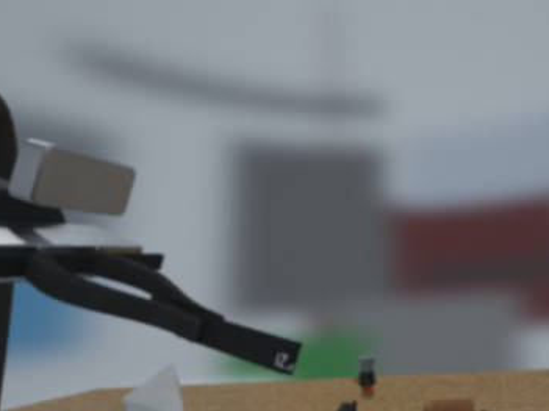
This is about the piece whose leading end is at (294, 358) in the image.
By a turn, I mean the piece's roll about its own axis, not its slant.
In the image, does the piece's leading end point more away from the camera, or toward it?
Toward
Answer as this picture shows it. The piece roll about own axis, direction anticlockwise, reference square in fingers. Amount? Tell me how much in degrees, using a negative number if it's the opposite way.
-17.5
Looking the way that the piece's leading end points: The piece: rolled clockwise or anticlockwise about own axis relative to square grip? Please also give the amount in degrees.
Anticlockwise, 17.5°
